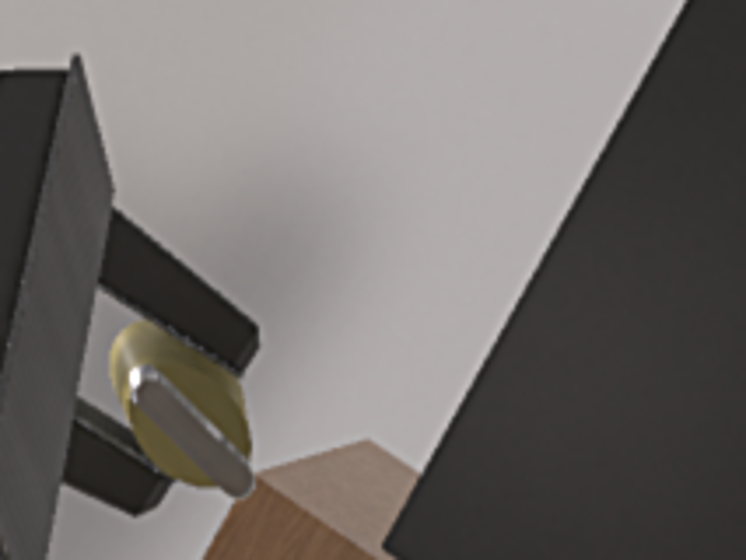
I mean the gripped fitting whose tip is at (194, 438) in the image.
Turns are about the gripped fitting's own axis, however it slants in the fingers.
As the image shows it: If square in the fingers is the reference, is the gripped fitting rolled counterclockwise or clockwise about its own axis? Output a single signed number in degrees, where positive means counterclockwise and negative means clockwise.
-12

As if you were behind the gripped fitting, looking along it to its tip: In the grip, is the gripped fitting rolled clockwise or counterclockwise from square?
counterclockwise

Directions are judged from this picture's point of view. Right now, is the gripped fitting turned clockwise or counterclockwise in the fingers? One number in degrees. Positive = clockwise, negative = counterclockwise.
12
